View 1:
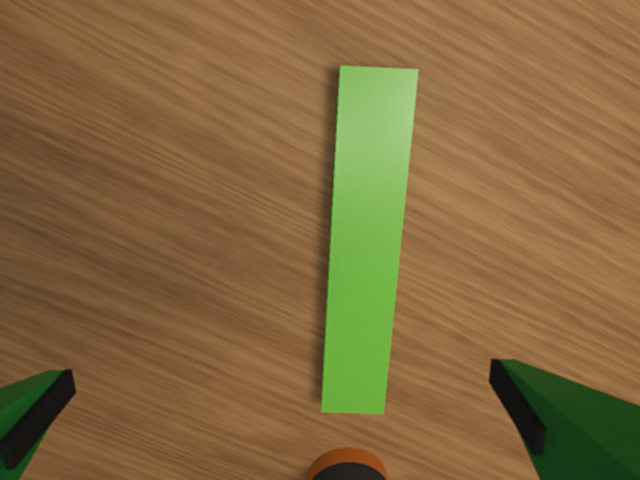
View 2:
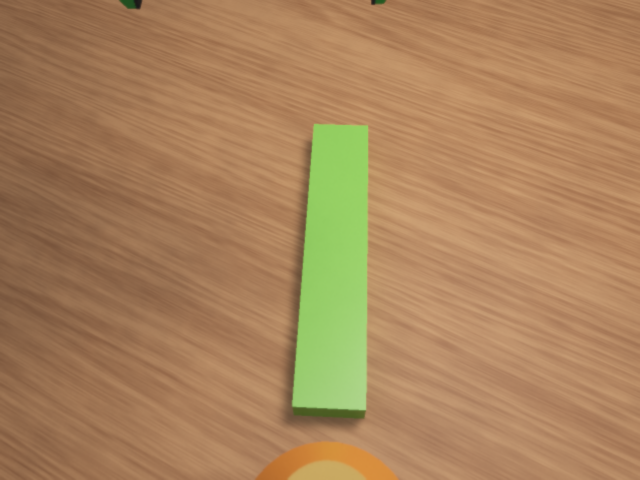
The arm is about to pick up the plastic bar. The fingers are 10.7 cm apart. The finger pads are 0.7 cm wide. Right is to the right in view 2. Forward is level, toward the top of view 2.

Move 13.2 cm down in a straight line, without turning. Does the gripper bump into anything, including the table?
No.
